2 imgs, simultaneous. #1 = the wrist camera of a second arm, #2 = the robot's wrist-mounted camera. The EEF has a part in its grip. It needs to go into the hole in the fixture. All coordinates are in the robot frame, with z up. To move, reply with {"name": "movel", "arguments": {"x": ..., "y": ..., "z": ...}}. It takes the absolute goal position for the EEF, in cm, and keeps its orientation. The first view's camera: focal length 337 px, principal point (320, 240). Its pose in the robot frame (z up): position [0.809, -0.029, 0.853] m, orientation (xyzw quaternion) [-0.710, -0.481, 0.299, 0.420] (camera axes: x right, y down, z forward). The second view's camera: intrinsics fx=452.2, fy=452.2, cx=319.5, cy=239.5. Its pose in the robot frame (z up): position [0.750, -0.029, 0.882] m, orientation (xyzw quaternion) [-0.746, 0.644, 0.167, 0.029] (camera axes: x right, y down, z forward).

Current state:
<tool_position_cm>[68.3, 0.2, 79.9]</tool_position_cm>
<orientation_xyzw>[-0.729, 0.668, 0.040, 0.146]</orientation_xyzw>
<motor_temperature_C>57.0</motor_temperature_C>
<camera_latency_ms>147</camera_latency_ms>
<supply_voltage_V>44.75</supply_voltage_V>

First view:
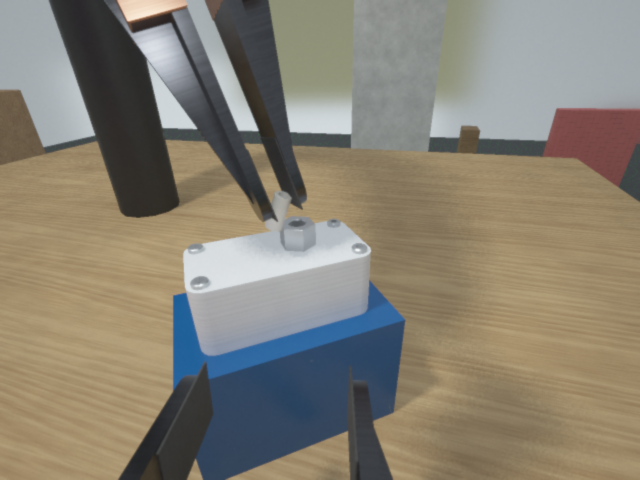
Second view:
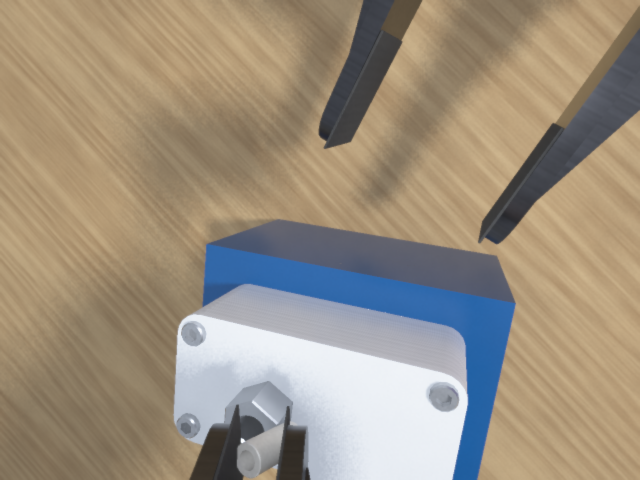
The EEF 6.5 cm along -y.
{"name": "movel", "arguments": {"x": 68.3, "y": -6.3, "z": 79.9}}
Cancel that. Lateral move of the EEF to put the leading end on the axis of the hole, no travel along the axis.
{"name": "movel", "arguments": {"x": 68.0, "y": 1.3, "z": 79.9}}
